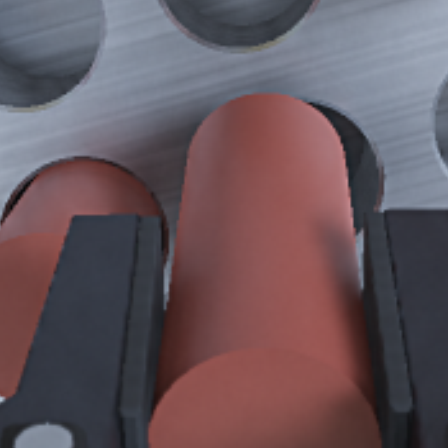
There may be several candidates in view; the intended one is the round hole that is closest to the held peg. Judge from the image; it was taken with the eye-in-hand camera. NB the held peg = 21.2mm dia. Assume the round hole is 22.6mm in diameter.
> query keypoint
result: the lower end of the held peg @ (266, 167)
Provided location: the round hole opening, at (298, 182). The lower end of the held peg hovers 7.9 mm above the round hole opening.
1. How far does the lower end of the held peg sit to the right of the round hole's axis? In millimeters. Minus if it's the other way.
-4.6
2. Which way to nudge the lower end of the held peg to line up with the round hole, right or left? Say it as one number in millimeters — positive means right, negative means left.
4.6
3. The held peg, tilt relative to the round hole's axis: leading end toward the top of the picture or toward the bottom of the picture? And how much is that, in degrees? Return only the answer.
Up, 10°
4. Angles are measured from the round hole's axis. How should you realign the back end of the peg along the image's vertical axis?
Tilt it up
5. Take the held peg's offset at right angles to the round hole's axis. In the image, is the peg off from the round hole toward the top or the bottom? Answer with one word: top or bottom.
top
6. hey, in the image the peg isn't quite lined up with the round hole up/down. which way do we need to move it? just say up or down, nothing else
down
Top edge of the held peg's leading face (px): (266, 92)
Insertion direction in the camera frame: [0.00, -0.21, 0.98]
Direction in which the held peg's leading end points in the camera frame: [0.01, -0.38, 0.92]
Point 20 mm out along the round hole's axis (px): (303, 215)
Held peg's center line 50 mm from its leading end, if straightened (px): (269, 266)
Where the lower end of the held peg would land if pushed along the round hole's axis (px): (265, 156)
